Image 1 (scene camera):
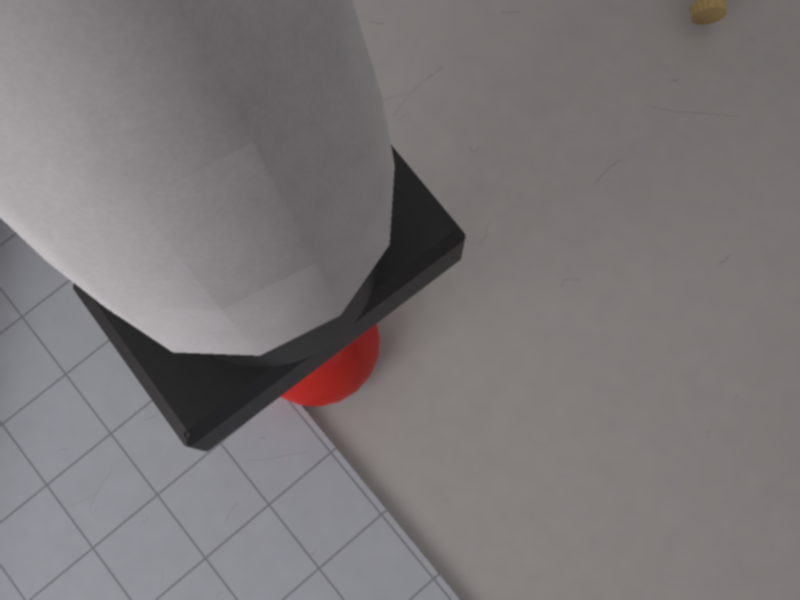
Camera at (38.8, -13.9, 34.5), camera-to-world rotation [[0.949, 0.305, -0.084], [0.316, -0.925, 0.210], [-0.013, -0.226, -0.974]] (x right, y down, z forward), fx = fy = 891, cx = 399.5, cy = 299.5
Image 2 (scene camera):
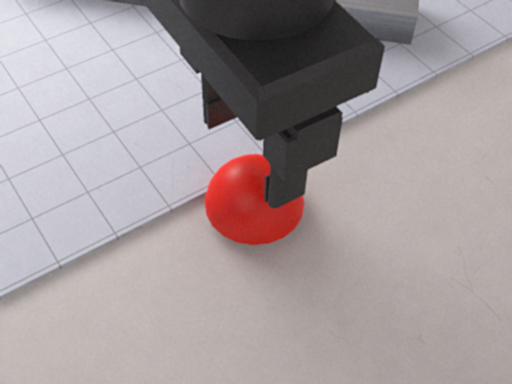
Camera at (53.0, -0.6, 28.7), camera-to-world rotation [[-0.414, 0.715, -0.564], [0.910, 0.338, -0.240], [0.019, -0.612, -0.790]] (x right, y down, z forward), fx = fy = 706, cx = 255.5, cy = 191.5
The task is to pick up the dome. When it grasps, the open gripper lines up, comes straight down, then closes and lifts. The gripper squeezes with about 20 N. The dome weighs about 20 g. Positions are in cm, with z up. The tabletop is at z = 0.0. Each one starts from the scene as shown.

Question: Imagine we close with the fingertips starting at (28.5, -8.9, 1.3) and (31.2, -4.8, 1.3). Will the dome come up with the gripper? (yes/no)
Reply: no

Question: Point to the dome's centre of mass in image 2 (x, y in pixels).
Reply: (254, 192)

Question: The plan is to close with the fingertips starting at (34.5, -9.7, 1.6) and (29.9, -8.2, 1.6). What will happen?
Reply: A finger hits the dome on the way in.
